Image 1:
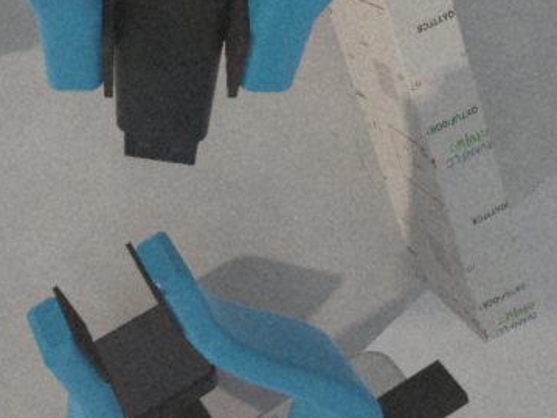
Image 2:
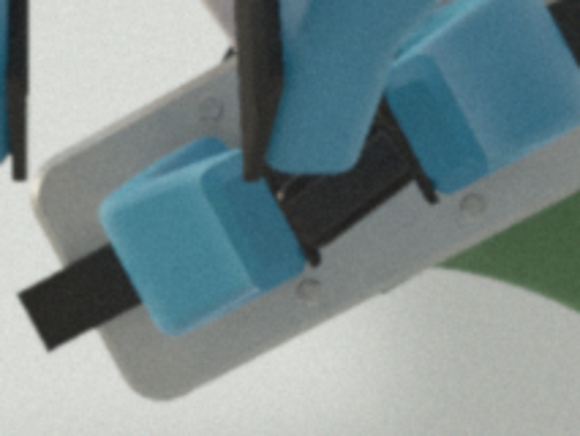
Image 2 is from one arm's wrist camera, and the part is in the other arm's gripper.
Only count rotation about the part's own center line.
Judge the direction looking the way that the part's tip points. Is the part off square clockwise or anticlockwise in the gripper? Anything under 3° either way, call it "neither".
clockwise
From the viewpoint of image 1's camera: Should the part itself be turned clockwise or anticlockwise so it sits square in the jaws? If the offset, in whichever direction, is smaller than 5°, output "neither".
anticlockwise
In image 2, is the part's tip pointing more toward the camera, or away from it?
toward
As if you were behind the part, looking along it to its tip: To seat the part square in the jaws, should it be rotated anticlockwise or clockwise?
anticlockwise
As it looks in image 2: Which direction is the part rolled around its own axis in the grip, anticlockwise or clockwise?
anticlockwise
